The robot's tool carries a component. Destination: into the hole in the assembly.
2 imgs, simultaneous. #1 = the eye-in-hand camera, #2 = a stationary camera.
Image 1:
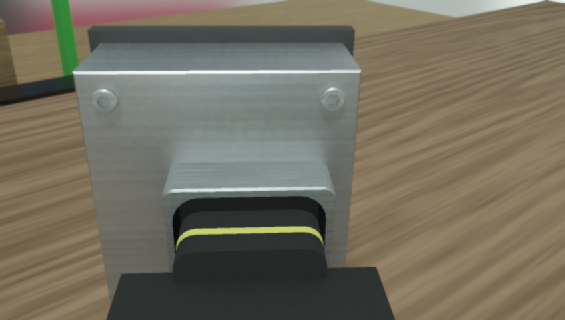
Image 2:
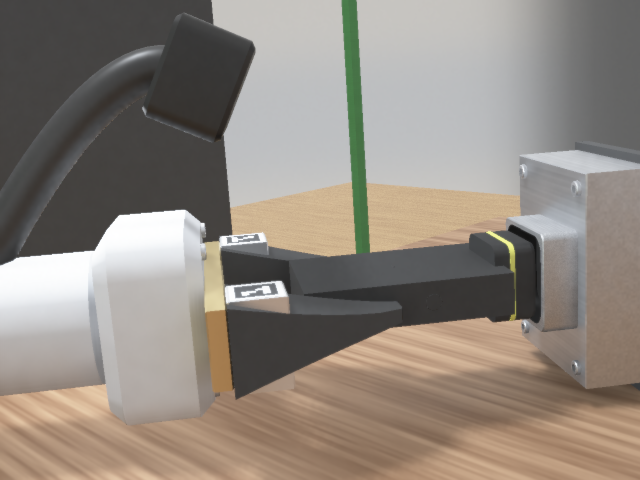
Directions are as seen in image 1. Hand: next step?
It's lined up and straight, so push it straight in.
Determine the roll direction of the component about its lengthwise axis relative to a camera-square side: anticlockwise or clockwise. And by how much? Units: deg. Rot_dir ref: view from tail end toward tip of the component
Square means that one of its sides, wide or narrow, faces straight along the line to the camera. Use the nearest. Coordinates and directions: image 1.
0°
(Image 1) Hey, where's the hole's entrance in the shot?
(250, 261)
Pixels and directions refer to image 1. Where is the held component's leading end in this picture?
(250, 263)
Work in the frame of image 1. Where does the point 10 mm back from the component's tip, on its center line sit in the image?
(251, 297)
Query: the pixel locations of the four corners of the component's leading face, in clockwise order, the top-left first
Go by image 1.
(183, 211), (314, 209), (310, 310), (191, 314)
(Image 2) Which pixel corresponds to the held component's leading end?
(521, 272)
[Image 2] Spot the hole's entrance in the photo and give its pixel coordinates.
(523, 272)
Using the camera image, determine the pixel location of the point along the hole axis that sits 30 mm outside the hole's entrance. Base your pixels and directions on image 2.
(438, 281)
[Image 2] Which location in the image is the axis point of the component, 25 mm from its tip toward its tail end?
(450, 280)
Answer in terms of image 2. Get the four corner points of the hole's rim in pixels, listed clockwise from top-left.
(506, 221), (540, 238), (541, 327), (508, 302)
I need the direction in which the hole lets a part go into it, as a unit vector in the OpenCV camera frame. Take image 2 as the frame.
[0.99, -0.09, 0.12]
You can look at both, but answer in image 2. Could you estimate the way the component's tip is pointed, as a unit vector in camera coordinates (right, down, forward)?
[0.99, -0.09, 0.12]
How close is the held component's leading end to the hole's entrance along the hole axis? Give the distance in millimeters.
1 mm
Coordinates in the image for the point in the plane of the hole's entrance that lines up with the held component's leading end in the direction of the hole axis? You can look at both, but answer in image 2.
(523, 272)
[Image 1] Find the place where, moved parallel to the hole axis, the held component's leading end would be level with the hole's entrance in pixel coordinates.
(250, 261)
